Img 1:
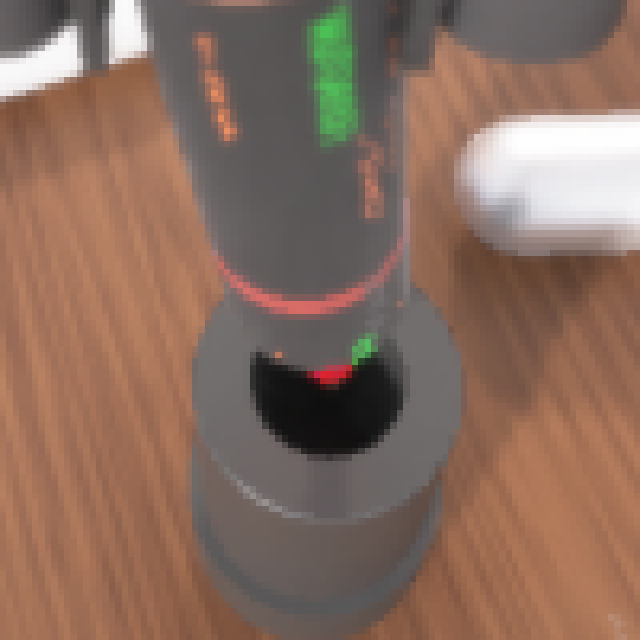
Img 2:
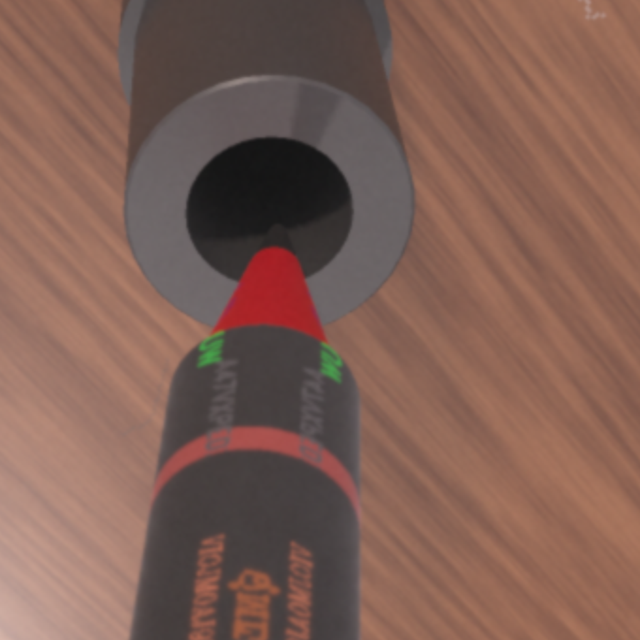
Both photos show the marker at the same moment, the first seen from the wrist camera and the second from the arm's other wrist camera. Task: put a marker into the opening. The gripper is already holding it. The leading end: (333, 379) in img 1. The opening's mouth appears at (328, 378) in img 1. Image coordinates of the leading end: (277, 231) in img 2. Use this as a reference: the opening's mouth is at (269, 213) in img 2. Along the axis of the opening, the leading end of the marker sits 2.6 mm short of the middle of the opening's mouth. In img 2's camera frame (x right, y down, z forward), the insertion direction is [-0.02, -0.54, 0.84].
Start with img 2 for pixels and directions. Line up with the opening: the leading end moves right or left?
Left

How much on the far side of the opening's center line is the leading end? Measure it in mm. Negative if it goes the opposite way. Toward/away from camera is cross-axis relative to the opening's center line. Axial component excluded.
0.8

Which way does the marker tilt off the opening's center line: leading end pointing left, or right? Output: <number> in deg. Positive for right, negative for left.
5

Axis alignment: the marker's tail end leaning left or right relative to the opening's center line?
Left

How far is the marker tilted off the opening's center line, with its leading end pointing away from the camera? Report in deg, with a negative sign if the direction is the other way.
-2

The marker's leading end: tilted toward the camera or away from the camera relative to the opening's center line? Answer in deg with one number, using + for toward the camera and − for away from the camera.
2
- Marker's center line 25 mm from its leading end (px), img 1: (320, 300)
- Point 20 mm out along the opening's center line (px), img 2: (278, 310)
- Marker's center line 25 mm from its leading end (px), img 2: (266, 368)
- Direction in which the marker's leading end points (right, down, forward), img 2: [0.07, -0.57, 0.82]
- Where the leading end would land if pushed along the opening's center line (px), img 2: (276, 219)
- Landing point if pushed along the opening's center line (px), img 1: (332, 386)

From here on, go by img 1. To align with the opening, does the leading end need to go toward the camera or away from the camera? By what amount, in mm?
Away, 0.8 mm

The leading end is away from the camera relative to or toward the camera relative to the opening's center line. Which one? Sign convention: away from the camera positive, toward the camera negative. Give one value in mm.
-0.8
